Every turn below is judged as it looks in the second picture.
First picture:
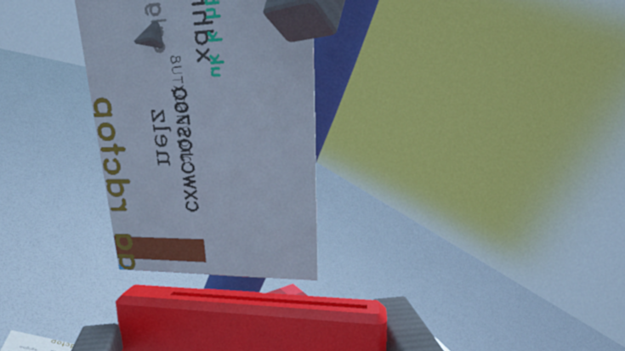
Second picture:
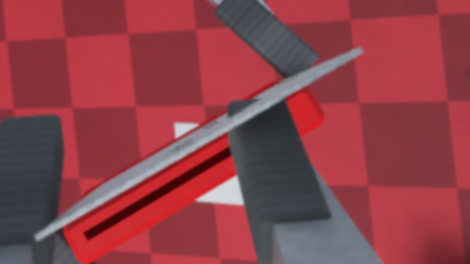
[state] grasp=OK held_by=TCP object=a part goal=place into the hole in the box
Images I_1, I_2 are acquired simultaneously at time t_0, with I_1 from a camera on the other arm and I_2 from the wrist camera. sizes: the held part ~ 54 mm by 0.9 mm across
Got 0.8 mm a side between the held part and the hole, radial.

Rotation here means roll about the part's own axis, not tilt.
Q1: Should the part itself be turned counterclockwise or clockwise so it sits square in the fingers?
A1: clockwise
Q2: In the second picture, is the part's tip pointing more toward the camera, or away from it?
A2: away
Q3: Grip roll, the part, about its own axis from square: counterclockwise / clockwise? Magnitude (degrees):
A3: 25° counterclockwise
